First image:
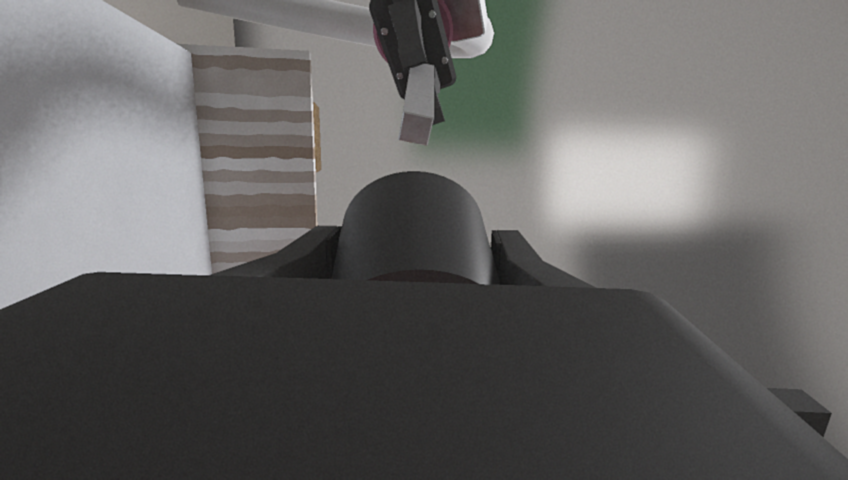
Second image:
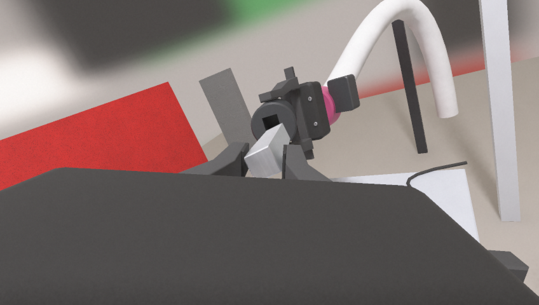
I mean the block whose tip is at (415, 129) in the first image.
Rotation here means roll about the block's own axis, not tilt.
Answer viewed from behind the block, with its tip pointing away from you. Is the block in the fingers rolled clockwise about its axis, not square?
No
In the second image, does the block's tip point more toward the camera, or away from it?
Away
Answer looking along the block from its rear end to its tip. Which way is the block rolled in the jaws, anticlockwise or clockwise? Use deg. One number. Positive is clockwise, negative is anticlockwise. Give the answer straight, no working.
-28.9
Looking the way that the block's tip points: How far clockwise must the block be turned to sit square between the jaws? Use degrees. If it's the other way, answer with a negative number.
+28.9
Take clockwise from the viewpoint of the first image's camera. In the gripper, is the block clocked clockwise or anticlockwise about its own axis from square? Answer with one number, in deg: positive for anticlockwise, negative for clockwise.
-28.9
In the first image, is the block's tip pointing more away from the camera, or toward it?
Toward
